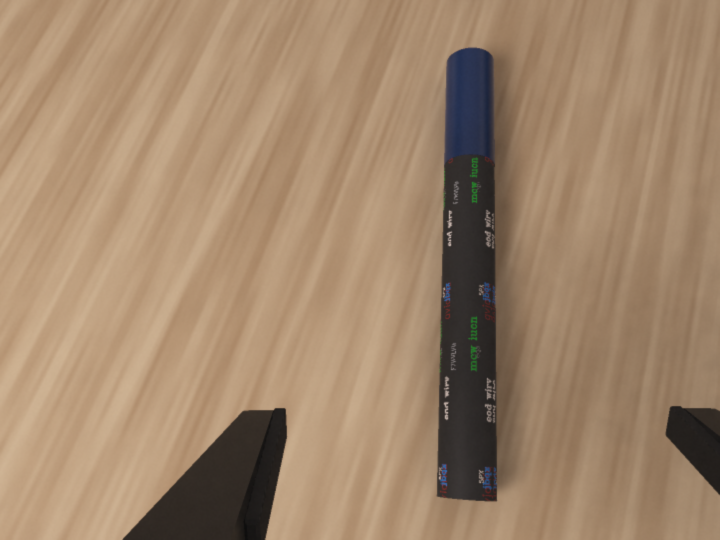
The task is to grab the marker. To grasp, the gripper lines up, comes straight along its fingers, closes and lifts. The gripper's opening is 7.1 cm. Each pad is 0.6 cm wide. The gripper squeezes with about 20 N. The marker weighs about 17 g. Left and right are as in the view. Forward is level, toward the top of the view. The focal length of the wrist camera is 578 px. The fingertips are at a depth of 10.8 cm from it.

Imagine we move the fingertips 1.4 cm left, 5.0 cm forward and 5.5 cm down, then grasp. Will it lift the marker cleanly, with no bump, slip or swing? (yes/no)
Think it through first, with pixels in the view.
Open fingertips: (268, 262) and (501, 261)
Their height above the table: 0.8 cm
Way in: clear.
The fingers overlap it by 1.2 cm from their tips.
Width at the pads: 1.6 cm
Once gripped, the pads press on it about 15° from head-on.
Weight: about 17 g
Center of mass: (468, 253)
The pads can hold that.
Answer: yes

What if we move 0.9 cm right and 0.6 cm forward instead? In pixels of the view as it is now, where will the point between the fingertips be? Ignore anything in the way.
(520, 388)

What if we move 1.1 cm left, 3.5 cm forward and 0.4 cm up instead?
(416, 238)

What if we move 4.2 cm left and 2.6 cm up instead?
(218, 409)

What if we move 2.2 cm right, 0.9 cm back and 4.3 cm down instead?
(534, 466)

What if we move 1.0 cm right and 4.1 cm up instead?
(629, 397)

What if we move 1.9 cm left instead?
(374, 420)
